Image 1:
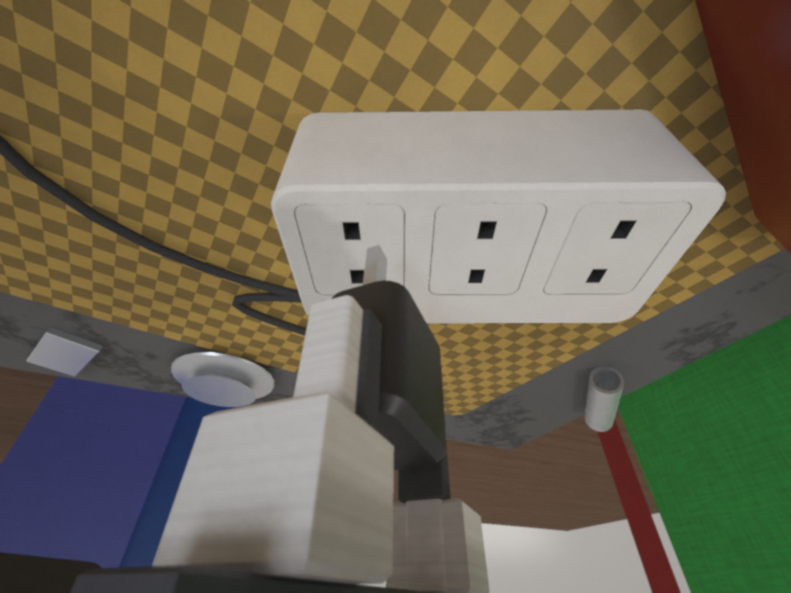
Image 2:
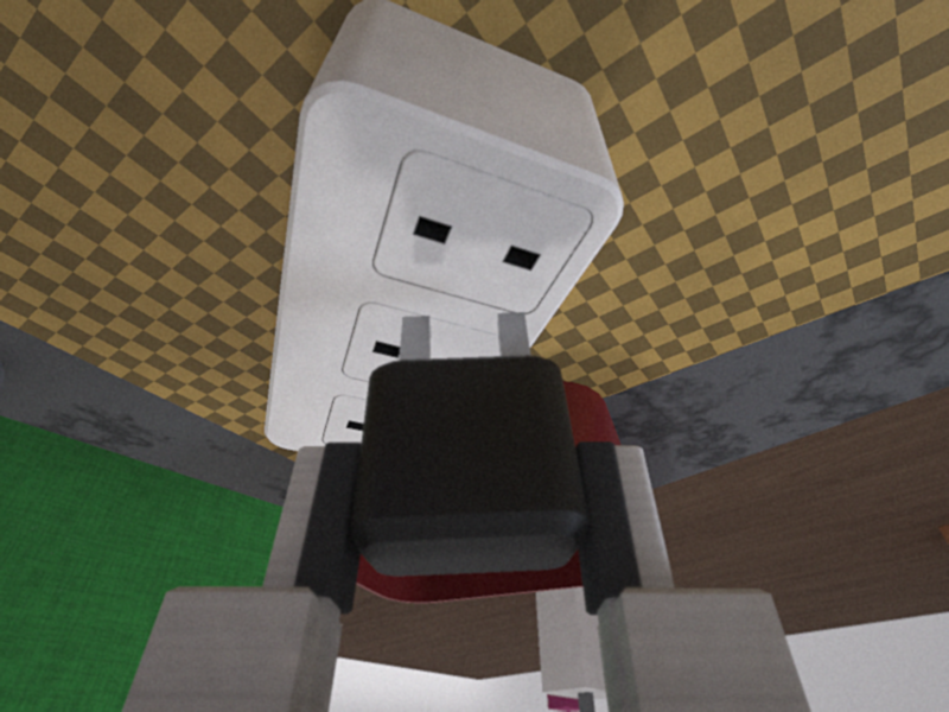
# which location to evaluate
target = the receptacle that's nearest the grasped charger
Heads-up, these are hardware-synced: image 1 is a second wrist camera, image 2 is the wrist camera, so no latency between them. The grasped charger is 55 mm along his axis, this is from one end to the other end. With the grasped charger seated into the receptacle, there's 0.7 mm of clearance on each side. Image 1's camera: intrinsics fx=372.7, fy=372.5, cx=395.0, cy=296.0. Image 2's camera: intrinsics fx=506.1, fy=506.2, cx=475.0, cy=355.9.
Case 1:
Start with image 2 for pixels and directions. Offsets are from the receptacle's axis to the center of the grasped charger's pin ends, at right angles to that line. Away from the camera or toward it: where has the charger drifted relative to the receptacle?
Away from it
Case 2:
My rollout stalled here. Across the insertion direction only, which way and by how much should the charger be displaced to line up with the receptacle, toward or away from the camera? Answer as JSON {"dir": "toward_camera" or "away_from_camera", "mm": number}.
{"dir": "toward_camera", "mm": 12.7}
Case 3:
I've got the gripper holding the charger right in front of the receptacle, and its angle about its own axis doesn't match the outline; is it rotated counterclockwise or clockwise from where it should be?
It's rotated 22° counterclockwise from where it should be.
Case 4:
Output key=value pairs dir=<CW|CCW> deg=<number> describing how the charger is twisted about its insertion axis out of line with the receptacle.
dir=CCW deg=22
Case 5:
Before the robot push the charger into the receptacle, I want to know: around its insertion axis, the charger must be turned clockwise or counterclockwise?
Clockwise
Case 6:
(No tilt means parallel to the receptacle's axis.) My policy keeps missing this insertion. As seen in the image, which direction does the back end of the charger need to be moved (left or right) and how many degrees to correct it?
Left, 3 degrees
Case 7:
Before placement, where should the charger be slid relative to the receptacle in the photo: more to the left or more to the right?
It should be slid more to the right.
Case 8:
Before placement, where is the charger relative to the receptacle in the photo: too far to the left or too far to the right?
It's too far to the left.
